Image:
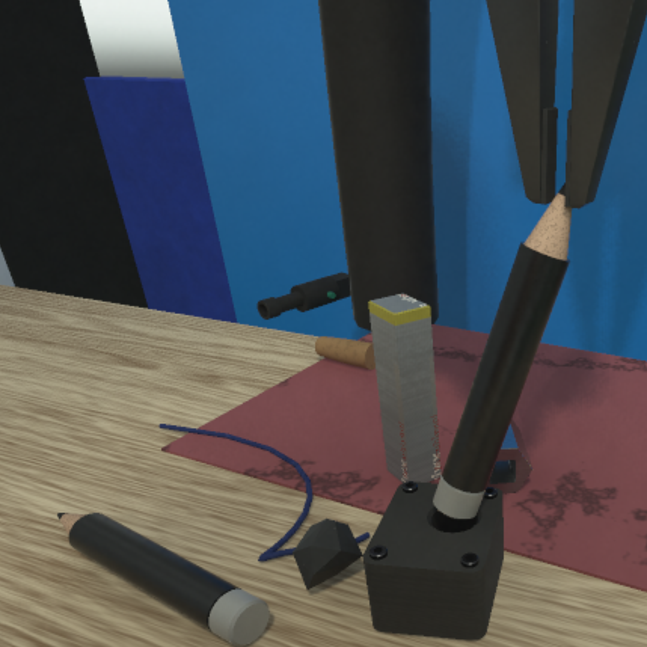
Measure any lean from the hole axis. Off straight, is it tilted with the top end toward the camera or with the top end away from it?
Top away

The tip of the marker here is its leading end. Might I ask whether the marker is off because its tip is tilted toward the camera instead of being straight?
Yes

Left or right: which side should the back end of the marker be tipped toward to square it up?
Left

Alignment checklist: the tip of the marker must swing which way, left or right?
right

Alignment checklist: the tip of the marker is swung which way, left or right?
left
